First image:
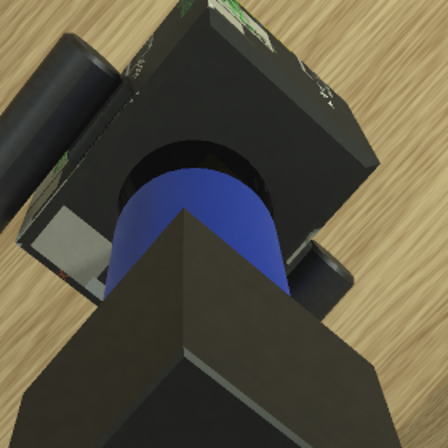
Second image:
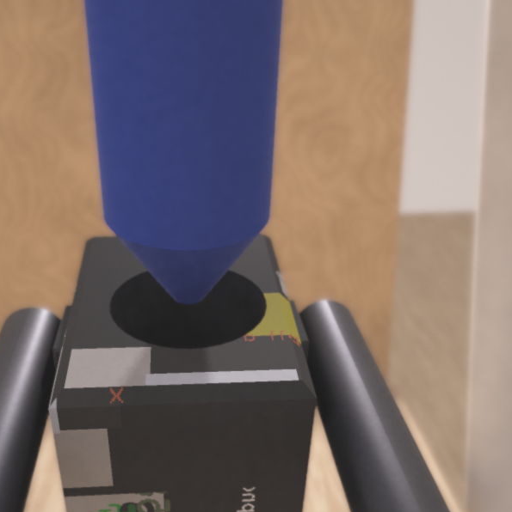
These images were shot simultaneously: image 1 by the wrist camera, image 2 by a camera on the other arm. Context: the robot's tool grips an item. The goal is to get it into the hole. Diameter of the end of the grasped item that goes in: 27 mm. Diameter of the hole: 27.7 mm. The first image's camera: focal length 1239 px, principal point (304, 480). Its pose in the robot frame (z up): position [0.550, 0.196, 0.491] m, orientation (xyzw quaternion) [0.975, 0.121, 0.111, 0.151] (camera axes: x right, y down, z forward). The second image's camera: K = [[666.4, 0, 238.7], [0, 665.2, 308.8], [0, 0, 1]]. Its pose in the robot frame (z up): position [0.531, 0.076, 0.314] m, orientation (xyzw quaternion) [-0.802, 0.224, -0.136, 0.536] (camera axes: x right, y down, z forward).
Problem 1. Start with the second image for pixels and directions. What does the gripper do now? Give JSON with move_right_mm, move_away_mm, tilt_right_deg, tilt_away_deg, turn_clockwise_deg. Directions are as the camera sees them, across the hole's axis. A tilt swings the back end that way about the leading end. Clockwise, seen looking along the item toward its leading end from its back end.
{"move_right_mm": 0.0, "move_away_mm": 0.0, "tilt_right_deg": 0, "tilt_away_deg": 0, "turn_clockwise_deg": 0}
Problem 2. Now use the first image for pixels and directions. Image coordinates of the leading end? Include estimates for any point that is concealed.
(195, 221)
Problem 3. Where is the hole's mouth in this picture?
(195, 219)
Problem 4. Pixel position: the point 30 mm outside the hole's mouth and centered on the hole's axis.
(196, 275)
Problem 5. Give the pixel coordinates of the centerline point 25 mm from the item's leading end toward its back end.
(196, 267)
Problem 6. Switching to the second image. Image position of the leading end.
(188, 295)
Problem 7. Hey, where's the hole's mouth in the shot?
(188, 302)
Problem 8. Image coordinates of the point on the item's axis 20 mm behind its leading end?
(187, 189)
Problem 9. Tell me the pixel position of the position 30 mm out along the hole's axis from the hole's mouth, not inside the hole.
(186, 137)
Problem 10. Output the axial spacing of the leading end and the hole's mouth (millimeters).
1.5
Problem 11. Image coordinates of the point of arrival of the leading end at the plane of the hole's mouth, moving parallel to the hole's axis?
(188, 302)
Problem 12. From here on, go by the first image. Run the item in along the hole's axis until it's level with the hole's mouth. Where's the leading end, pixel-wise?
(195, 219)
